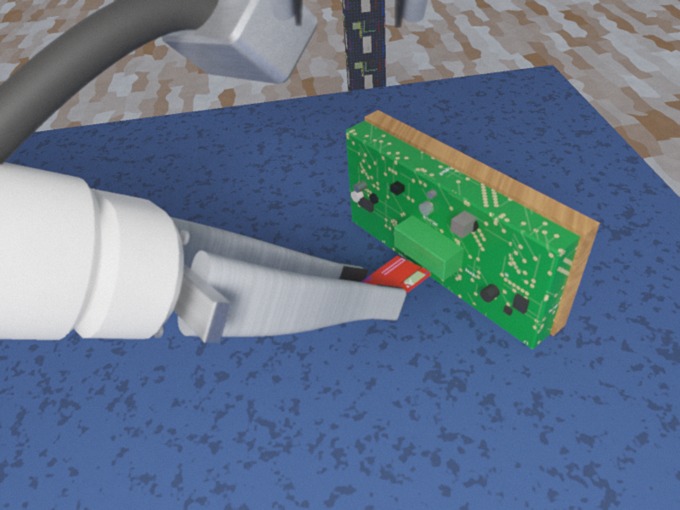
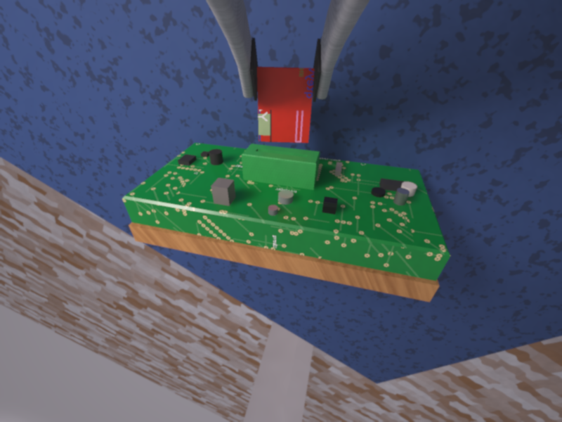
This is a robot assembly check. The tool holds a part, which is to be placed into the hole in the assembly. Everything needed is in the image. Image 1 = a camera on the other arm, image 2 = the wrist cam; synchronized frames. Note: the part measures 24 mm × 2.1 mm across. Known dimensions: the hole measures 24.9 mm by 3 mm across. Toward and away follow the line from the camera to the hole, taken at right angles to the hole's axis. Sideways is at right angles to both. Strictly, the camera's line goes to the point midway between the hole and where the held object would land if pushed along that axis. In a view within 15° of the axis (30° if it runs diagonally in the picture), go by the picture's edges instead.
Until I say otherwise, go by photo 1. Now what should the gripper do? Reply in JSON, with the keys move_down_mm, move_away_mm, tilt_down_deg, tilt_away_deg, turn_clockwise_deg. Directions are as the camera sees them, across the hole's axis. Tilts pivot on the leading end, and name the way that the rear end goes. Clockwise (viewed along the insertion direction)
{"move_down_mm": -3.5, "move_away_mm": -4.4, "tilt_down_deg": -2, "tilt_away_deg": -2, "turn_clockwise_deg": 13}
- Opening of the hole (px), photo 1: [418, 253]
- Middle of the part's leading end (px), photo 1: [413, 264]
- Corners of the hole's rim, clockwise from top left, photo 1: [400, 239], [436, 263], [435, 268], [400, 243]
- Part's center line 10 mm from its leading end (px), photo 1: [399, 275]
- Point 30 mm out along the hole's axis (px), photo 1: [374, 283]
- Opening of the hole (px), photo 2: [281, 152]
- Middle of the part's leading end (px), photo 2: [283, 141]
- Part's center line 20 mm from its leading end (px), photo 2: [284, 98]
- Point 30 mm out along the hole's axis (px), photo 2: [282, 84]
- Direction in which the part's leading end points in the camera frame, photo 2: [-0.02, 0.83, 0.56]
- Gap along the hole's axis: 3.3 mm
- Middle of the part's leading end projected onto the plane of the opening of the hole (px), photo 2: [283, 148]
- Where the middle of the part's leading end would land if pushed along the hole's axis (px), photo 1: [418, 261]
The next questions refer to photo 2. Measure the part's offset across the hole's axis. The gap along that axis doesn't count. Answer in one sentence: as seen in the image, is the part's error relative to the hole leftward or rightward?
Its error is rightward.
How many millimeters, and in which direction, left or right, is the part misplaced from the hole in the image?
0.9 mm, right
